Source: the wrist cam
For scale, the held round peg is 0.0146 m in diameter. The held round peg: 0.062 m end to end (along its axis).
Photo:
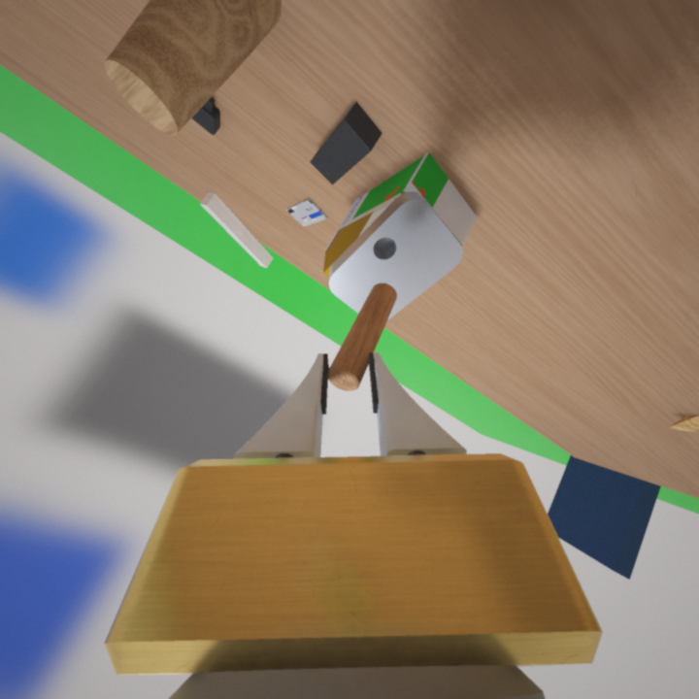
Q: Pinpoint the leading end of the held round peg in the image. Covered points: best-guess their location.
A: [384, 293]
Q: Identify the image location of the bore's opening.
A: [384, 248]
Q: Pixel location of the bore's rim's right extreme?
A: [396, 245]
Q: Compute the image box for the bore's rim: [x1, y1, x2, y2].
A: [373, 237, 396, 259]
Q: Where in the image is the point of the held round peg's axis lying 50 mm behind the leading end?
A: [352, 359]
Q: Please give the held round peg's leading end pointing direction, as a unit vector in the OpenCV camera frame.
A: [0.35, -0.70, 0.62]
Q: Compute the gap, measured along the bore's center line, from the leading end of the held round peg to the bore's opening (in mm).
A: 45.7 mm
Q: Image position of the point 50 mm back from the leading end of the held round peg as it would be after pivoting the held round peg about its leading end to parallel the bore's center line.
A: [396, 357]
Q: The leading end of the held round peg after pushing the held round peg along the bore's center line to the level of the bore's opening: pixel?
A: [377, 256]
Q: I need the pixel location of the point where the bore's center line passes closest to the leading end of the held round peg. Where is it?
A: [393, 284]
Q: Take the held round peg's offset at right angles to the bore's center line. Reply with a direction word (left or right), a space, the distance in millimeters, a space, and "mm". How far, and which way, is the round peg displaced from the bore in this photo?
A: left 5.8 mm
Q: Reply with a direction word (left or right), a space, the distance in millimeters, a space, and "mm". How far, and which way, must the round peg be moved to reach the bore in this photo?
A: right 5.8 mm
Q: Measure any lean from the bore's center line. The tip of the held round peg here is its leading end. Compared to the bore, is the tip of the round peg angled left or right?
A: Right.
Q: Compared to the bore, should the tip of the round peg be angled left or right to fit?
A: Left.
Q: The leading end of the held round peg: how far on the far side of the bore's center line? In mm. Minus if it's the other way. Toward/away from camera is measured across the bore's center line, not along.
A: +3.8
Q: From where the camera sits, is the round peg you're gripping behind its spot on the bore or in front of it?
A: Behind
